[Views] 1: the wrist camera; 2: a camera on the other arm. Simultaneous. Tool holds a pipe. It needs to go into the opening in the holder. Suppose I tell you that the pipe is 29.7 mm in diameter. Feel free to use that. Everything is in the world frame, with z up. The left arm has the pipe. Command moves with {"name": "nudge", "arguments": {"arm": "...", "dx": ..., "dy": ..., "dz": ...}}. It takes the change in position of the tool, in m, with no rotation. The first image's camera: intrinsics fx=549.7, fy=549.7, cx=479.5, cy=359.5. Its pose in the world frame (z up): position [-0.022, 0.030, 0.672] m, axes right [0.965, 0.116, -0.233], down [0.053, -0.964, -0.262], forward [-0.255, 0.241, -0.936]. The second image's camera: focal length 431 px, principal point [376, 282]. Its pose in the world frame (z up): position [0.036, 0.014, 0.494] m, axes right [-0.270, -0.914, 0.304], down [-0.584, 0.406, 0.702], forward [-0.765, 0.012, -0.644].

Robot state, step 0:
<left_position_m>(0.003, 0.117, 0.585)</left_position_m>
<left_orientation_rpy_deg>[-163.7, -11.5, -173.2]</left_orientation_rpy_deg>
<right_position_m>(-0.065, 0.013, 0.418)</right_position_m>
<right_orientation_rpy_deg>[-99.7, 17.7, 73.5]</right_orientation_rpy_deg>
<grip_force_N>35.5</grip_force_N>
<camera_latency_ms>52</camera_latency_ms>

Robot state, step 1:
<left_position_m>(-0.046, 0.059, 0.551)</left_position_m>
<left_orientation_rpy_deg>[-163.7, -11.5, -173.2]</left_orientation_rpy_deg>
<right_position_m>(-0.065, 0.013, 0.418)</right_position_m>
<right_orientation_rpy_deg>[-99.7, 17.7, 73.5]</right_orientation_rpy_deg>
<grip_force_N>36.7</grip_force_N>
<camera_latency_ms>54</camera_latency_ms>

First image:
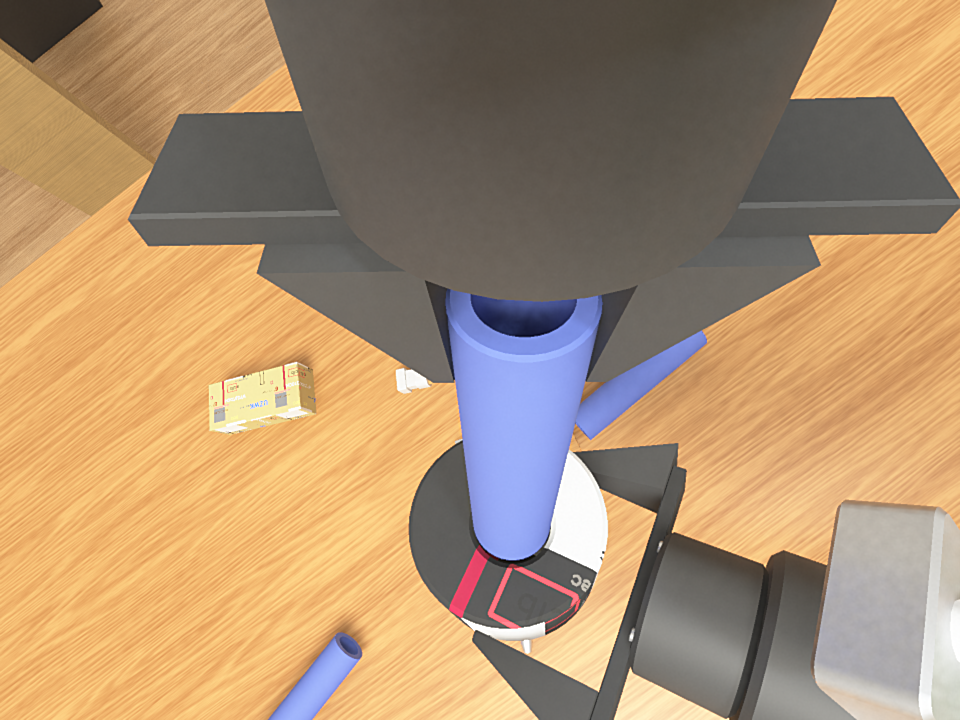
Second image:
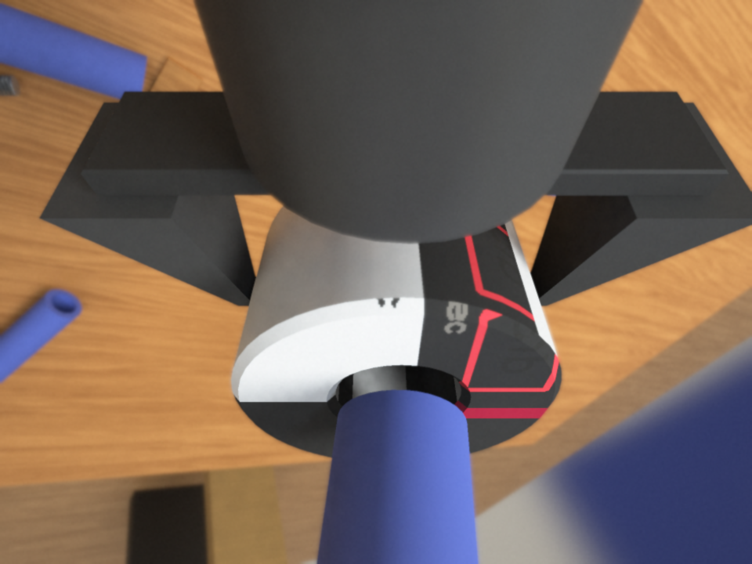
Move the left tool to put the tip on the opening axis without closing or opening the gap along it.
{"name": "nudge", "arguments": {"arm": "left", "dx": 0.000, "dy": 0.001, "dz": 0.000}}

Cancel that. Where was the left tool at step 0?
(0.003, 0.117, 0.585)

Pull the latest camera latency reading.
54 ms

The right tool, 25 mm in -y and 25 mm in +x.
{"name": "nudge", "arguments": {"arm": "right", "dx": 0.025, "dy": -0.025, "dz": 0.000}}
